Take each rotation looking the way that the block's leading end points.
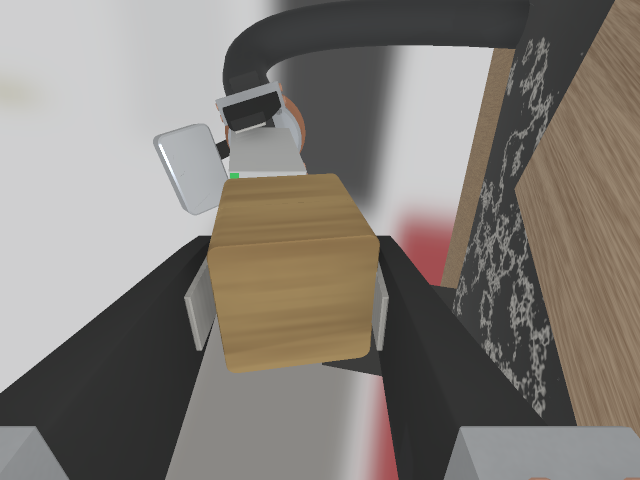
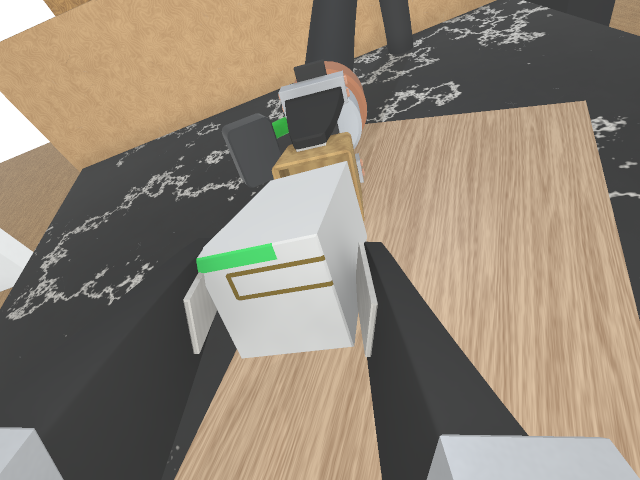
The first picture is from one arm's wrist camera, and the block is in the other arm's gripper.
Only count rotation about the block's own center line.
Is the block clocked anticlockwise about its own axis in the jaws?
yes
